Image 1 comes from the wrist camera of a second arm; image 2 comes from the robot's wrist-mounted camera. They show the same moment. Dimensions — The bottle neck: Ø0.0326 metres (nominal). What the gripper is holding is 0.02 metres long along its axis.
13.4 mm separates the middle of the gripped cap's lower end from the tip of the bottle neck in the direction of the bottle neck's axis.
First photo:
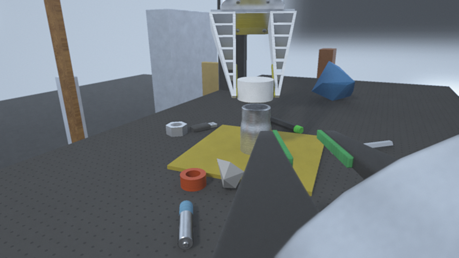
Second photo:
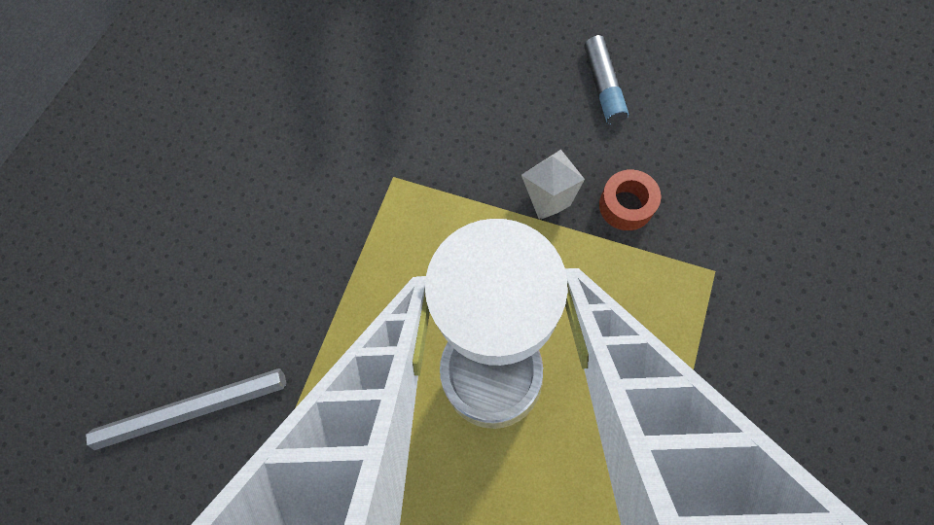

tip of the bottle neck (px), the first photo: (256, 106)
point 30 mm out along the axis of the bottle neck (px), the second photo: (488, 356)
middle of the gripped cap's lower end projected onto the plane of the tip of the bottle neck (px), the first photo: (254, 111)
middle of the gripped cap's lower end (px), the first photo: (255, 98)
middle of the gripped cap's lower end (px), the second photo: (496, 302)
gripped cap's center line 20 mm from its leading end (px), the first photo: (255, 79)
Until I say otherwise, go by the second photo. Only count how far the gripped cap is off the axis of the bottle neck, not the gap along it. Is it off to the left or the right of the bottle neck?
right
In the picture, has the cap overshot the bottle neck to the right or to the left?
It has overshot to the right.
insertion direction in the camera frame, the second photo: [0.07, 0.30, 0.95]
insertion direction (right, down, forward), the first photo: [0.01, 0.95, 0.32]
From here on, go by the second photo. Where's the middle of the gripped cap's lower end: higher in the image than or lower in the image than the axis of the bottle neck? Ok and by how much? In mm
higher, 18.1 mm
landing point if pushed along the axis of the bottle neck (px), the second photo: (497, 311)
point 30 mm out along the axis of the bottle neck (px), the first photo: (256, 80)
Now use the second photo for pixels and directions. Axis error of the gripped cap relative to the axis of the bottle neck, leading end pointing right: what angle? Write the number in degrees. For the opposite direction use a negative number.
0
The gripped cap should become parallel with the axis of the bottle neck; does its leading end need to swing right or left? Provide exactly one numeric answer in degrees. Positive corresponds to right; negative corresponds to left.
0
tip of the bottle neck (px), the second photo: (491, 368)
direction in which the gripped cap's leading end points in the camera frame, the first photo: [0.01, 0.95, 0.32]
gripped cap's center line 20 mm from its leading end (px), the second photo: (495, 285)
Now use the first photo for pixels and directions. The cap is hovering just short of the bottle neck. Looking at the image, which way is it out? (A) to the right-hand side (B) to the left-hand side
B
